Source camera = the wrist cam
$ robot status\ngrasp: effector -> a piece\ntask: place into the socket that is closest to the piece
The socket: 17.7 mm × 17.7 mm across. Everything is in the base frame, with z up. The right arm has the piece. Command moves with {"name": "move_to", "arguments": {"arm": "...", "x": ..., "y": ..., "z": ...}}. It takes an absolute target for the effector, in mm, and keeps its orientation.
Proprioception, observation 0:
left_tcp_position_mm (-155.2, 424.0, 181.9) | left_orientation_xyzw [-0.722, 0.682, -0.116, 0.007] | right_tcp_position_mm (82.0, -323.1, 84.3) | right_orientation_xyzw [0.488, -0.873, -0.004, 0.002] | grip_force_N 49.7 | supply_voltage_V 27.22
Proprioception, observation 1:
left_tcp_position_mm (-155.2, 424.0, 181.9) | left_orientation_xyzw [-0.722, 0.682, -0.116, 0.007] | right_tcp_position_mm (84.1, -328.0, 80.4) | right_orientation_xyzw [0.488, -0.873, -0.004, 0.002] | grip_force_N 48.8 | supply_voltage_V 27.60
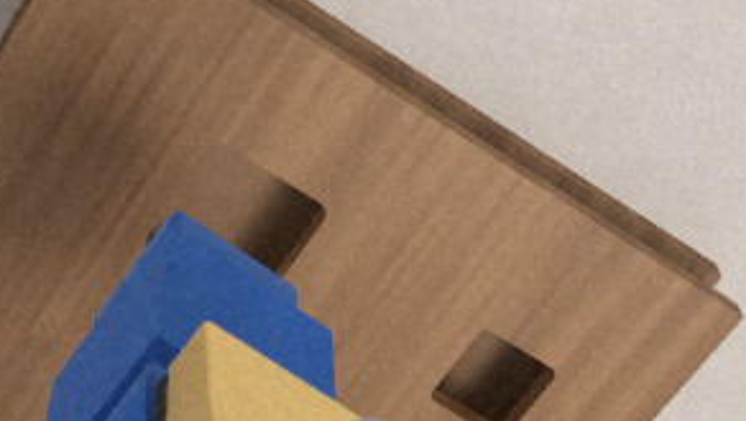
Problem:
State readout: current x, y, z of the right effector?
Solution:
(84.1, -328.0, 80.4)
